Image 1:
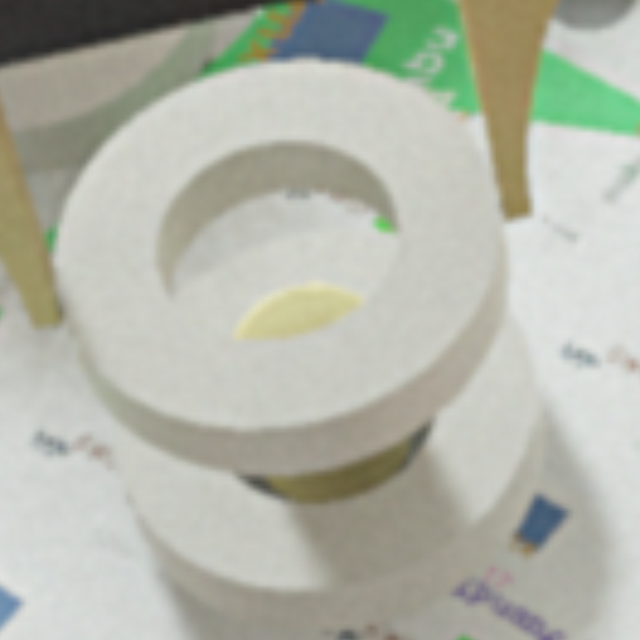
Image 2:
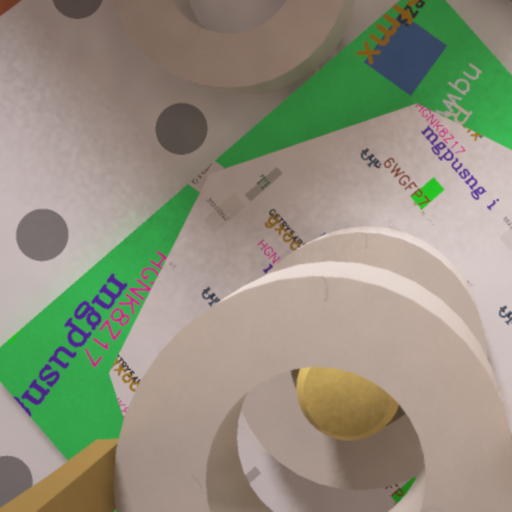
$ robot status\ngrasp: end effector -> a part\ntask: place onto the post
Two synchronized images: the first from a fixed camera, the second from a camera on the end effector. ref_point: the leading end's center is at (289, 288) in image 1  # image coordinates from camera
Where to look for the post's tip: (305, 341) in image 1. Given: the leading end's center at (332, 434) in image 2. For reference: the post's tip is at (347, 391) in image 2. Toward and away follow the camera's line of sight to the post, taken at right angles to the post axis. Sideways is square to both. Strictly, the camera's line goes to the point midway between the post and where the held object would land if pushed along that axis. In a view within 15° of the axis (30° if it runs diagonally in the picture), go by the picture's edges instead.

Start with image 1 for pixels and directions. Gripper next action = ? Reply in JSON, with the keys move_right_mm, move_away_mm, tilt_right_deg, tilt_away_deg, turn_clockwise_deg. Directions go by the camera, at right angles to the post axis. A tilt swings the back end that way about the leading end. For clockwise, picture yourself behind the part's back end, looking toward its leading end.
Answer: {"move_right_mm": 0.2, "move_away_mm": 1.0, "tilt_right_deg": 0, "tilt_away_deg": 0, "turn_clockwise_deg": 0}
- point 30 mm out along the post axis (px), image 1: (271, 217)
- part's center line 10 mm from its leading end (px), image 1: (278, 246)
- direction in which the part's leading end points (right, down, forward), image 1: [0.15, 0.65, 0.74]
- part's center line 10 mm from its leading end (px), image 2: (319, 469)
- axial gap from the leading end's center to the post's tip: 14.4 mm
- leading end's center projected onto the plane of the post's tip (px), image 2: (347, 396)
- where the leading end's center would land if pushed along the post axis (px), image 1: (305, 346)
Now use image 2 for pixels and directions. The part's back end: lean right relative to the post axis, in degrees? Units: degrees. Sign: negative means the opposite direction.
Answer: +0.3
